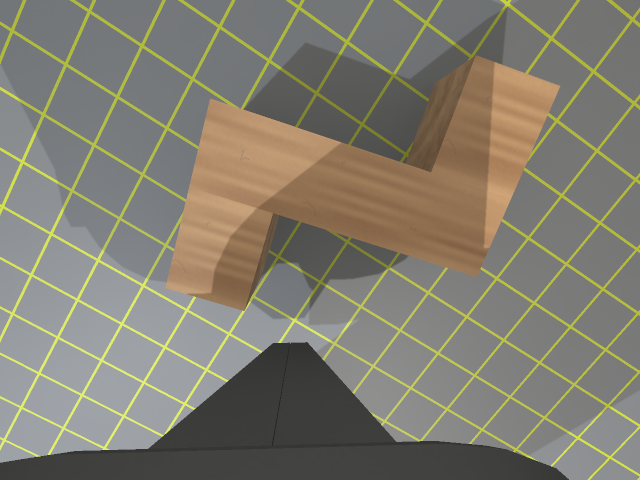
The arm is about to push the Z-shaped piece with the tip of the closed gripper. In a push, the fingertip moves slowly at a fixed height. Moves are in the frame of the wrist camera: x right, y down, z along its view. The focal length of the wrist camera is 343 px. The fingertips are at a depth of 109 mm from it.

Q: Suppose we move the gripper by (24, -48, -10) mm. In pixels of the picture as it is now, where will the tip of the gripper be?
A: (373, 198)

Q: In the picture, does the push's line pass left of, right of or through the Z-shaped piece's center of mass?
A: Right of it

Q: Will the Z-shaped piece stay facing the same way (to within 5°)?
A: No

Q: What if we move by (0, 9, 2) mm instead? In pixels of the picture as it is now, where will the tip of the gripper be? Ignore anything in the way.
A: (291, 380)
